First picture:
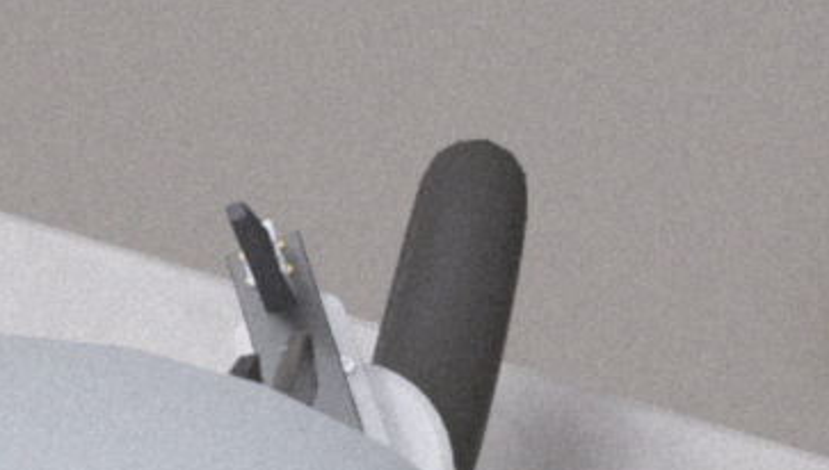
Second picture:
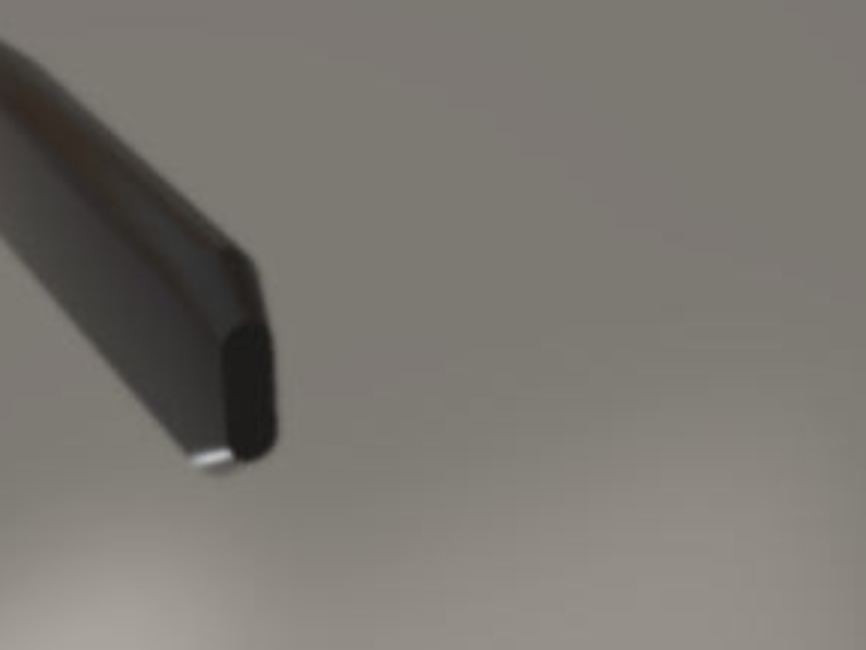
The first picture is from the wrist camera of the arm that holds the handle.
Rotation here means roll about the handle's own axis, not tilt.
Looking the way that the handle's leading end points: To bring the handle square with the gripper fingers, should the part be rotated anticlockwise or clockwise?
Clockwise

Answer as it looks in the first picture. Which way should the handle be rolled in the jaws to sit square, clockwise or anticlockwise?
Clockwise

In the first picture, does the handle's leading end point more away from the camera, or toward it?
Away

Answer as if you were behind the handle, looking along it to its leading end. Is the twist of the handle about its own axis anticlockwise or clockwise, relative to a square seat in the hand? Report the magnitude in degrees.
Anticlockwise, 7 deg
